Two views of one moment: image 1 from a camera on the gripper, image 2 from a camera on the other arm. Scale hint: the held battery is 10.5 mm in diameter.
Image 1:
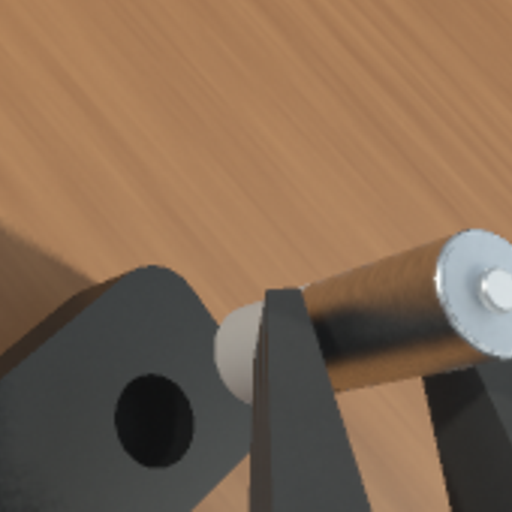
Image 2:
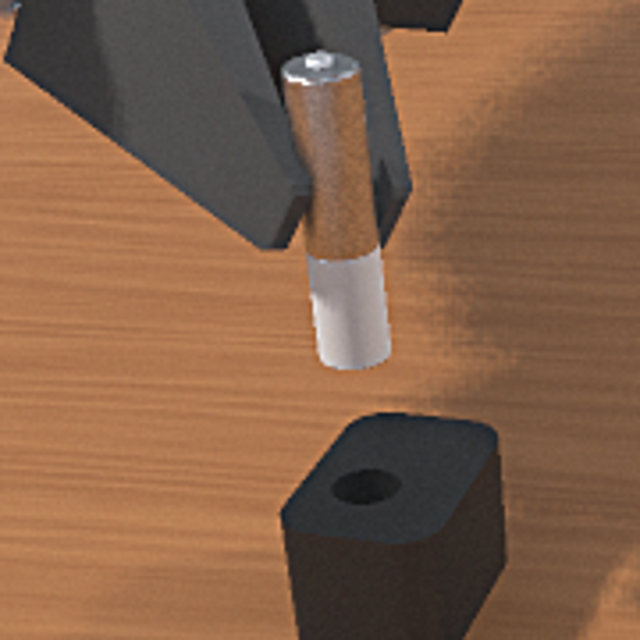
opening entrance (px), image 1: (154, 420)
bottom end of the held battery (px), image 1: (255, 356)
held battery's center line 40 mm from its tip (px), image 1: (465, 299)
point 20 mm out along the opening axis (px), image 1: (218, 413)
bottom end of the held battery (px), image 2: (355, 354)
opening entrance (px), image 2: (366, 486)
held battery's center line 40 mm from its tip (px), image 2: (323, 94)
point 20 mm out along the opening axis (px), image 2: (353, 373)
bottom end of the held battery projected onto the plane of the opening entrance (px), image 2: (373, 505)
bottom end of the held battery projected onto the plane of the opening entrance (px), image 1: (168, 373)
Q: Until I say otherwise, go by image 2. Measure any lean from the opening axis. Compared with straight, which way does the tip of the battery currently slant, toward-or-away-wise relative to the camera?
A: Away from the camera
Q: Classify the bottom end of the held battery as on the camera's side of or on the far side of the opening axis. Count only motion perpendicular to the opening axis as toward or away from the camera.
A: camera's side
